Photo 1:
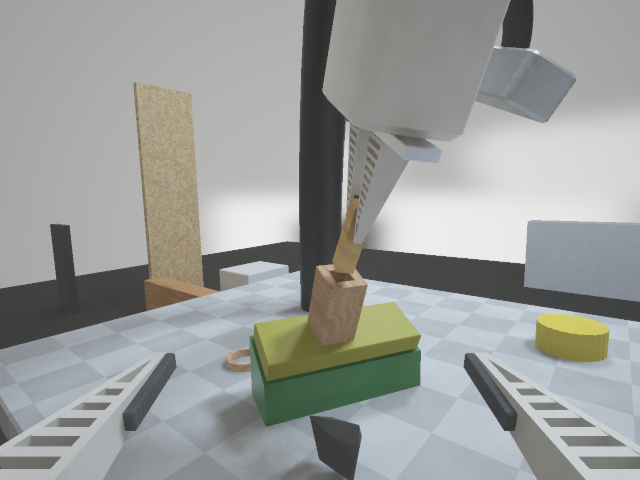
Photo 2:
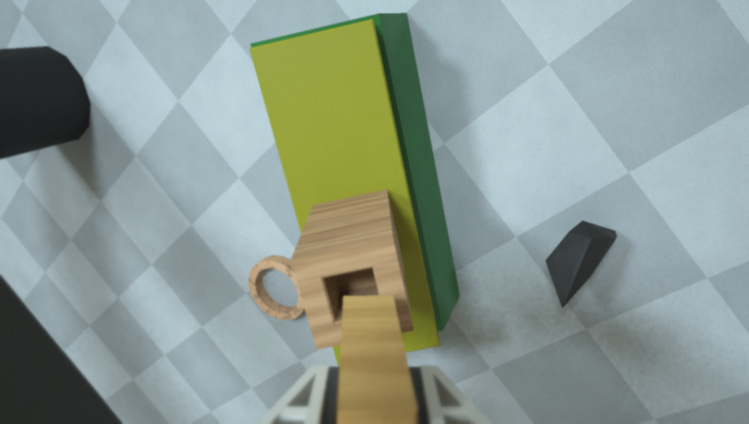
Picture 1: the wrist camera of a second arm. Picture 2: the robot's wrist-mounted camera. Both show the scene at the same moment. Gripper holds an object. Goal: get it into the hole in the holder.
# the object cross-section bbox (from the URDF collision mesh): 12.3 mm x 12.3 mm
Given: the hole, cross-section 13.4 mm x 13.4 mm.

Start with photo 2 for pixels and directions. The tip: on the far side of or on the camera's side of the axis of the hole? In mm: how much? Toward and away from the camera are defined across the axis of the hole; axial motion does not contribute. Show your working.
Photo 2: tip at (368, 318), hole at (353, 296)
Photo 1: tip at (342, 267), hole at (341, 275)
Let g be the gap along the axis, d the offset away from photo 2's camera, and s the offset to the right in photo 2
s ≈ 4.1 mm
In photo 2 it looks 5.2 mm out along the axis: 0.45 g + 0.89 d - 0.03 s = 5.2
In photo 1 it looks 5.0 mm out along the axis: 0.83 g - 0.15 d - 0.54 s = 5.0
Solving: g = 9.0 mm, d = 1.5 mm
Answer: far side, 1.5 mm

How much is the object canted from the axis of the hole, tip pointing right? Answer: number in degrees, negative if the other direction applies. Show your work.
Tip at (368, 318)
30 mm back along its center line: (372, 382)
If it were straight, that would be at (367, 394)
The difference has a component of 4.8 px right
At about 5.18 px/mm, that's 4.8 / 5.18 = 0.9 mm
Its back end leans asin(0.9 / 30) = 2° that way, so its tip points left
Answer: -2

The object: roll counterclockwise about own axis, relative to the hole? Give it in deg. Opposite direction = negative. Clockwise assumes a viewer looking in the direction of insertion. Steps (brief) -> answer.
Across its tip, its midline runs from (345, 318) to (390, 317)
Matched to the hole, that would run from (346, 323) to (390, 313)
So it's rolled about 12° clockwise
Answer: -12

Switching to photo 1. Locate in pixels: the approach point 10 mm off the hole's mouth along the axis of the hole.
(343, 263)

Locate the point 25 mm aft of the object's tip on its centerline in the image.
(352, 236)

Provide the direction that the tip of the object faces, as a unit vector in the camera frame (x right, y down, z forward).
[-0.23, 0.84, 0.50]

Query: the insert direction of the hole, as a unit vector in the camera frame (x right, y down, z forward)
[-0.14, 0.86, 0.49]

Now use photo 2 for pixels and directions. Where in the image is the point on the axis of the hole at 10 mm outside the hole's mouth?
(352, 314)

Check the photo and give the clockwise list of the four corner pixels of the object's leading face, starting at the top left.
(345, 297), (391, 296), (390, 338), (346, 339)

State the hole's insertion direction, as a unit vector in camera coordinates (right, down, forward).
[-0.01, -0.29, 0.96]

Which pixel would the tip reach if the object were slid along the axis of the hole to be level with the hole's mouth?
(368, 301)

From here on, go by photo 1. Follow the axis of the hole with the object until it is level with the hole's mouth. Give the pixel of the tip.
(340, 278)
